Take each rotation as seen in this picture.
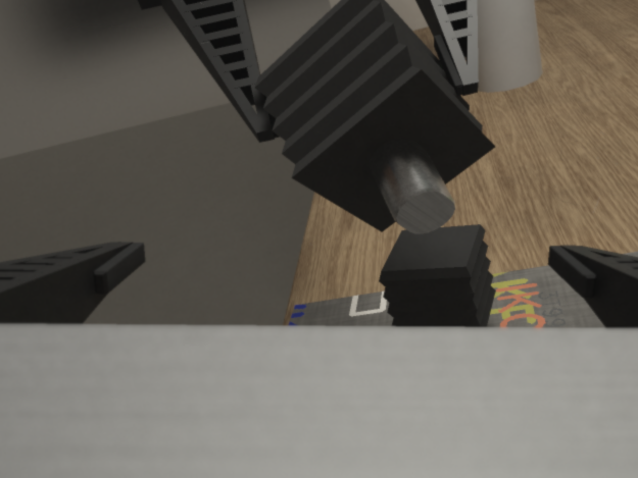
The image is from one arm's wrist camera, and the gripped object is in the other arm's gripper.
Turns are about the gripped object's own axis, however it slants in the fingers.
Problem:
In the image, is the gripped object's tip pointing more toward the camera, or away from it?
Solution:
Toward
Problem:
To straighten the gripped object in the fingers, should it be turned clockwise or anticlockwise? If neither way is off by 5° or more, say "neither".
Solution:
Clockwise
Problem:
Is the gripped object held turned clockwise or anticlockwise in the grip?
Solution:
Anticlockwise
